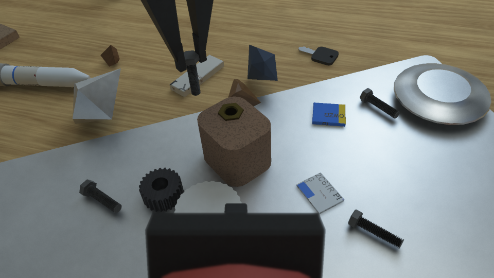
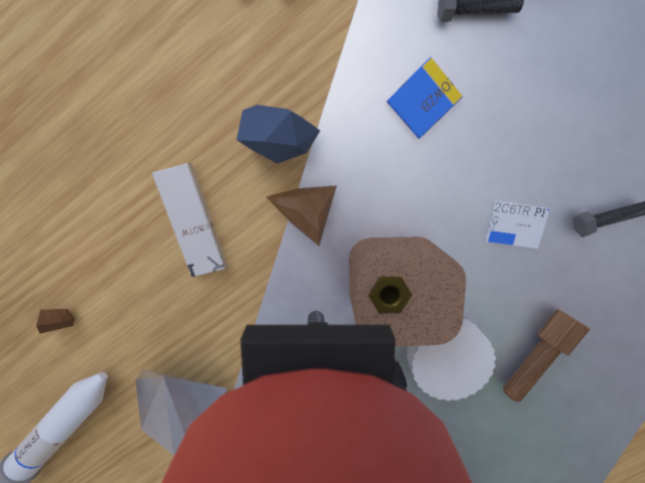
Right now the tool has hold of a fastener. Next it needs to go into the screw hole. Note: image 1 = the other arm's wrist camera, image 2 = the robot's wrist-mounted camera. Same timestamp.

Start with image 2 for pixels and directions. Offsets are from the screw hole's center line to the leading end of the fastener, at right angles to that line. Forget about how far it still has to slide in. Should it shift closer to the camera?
Yes
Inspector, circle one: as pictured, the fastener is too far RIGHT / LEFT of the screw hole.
Left
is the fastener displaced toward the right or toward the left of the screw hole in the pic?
toward the left
